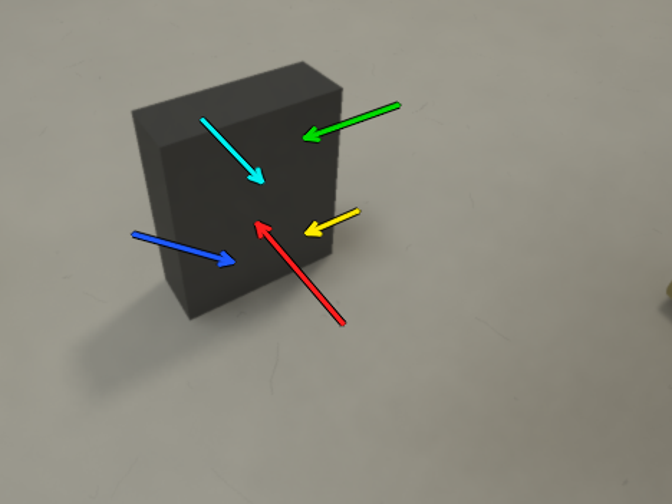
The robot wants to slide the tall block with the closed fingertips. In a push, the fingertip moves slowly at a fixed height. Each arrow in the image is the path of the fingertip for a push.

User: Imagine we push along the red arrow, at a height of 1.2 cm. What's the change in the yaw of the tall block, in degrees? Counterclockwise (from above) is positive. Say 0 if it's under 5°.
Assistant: 44
